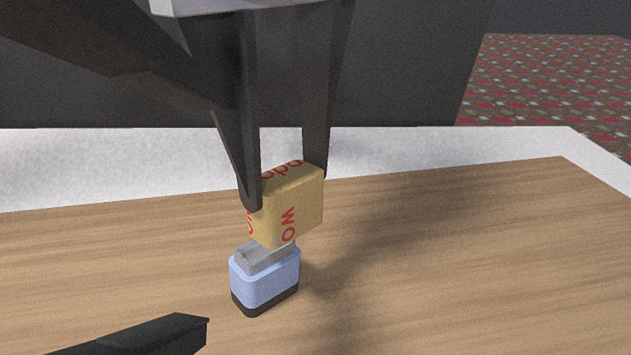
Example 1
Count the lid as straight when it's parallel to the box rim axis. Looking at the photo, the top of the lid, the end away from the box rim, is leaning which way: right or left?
left
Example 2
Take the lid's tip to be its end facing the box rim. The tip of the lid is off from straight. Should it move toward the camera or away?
away
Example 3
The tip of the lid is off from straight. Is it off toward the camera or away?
toward
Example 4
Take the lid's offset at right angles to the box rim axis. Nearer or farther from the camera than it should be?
nearer
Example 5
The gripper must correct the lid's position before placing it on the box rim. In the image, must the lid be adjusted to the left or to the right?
To the left
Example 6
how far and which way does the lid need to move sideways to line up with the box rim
12 mm left
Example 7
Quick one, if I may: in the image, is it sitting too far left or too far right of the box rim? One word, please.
right
